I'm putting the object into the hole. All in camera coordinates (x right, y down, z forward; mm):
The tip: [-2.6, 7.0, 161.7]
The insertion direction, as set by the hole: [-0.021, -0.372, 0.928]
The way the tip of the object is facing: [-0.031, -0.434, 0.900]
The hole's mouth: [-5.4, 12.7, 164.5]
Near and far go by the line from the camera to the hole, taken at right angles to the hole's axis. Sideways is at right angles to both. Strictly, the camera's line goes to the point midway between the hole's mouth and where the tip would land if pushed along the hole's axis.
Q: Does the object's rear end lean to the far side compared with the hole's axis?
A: yes
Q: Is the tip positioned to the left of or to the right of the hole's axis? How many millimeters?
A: 3 mm right
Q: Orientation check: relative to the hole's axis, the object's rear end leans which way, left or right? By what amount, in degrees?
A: 1° right
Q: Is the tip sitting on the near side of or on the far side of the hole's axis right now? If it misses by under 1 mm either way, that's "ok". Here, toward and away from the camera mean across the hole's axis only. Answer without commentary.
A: near side
